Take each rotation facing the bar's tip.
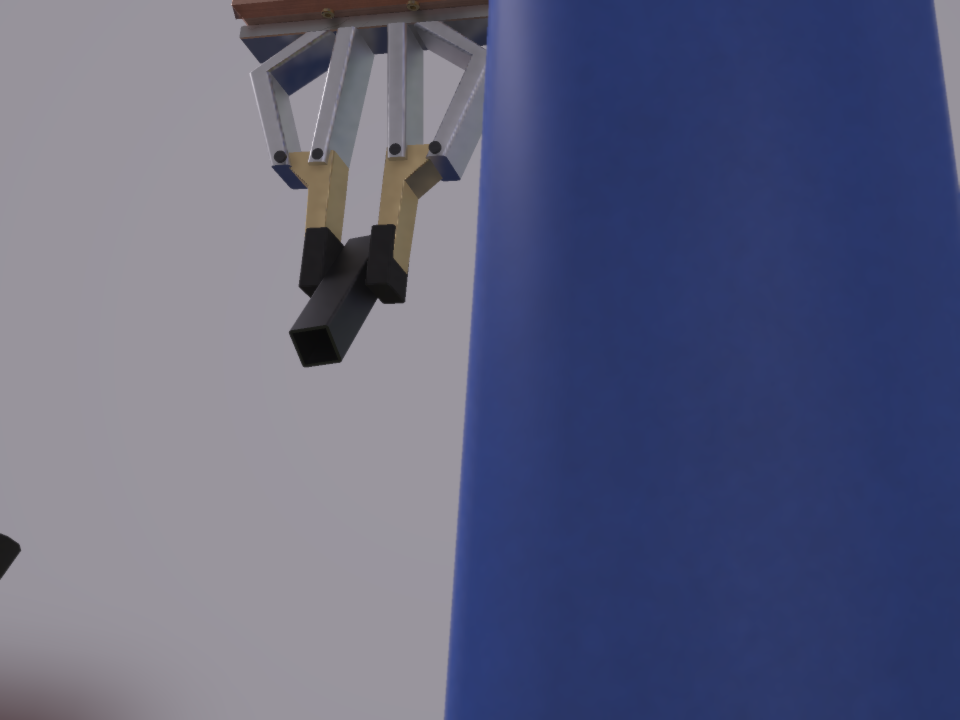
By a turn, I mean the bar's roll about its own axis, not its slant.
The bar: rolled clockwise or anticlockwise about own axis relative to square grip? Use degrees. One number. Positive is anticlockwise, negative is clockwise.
8
